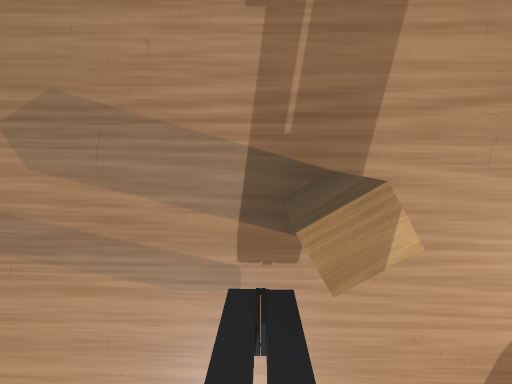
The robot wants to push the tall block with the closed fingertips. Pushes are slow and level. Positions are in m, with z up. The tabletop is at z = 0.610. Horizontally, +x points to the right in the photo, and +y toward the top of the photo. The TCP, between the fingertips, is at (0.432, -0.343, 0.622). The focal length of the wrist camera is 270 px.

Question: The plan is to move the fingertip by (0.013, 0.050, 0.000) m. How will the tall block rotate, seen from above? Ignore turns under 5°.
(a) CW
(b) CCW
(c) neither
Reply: a

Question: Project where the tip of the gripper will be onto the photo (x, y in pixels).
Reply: (288, 205)
